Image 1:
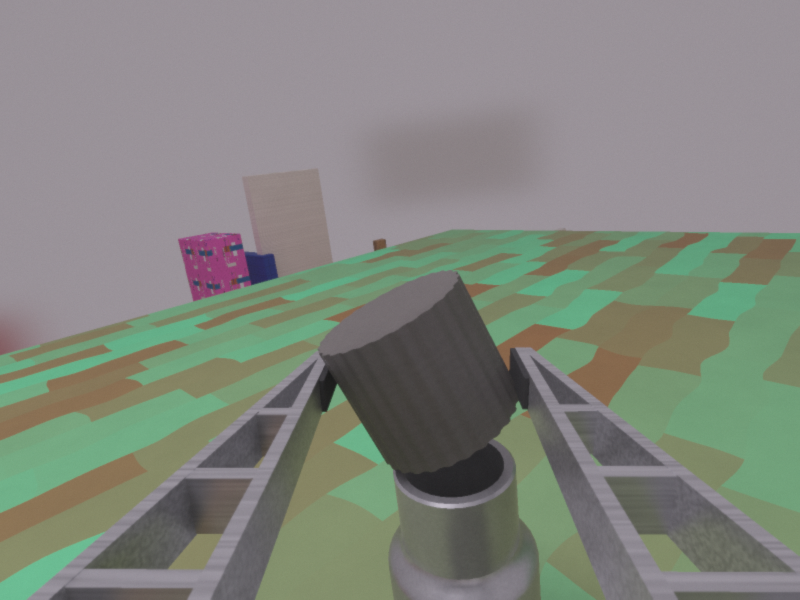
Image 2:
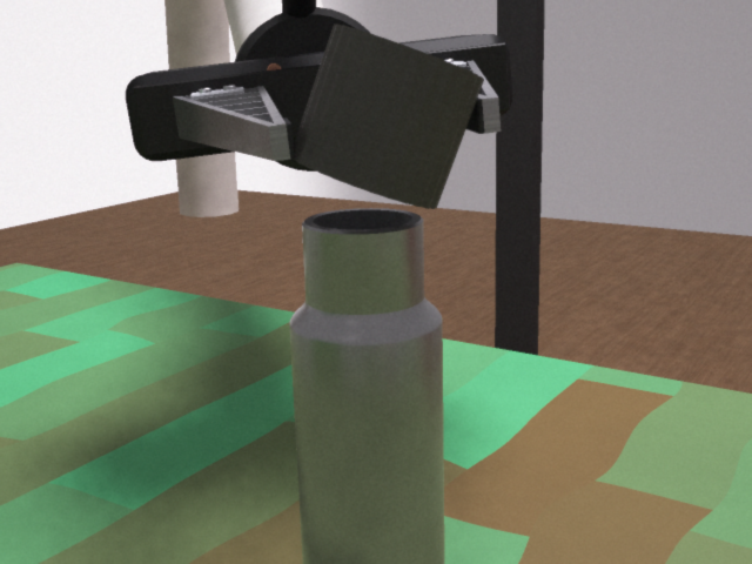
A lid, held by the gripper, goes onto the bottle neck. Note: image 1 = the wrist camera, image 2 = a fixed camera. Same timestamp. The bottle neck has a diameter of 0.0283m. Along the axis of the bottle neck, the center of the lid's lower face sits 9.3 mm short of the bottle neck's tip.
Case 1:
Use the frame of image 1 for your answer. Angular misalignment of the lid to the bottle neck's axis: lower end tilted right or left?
Right

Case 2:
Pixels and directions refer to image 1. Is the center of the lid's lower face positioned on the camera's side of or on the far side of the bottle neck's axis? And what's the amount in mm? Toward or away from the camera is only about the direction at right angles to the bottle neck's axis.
Far side, 3.9 mm

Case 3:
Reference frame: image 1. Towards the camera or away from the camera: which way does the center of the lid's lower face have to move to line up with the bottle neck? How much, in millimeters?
Towards, 3.9 mm
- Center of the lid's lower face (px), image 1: [448, 418]
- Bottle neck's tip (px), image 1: [453, 463]
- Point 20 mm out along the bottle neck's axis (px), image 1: [445, 385]
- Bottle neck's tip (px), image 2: [362, 219]
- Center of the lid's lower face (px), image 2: [363, 181]
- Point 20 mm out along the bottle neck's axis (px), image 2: [359, 132]
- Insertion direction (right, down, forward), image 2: [0.03, 0.97, 0.26]
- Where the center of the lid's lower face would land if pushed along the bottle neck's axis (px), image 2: [365, 222]
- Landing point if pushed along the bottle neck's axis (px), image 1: [452, 453]

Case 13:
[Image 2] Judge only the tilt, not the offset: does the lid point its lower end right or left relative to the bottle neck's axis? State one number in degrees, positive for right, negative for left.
-21
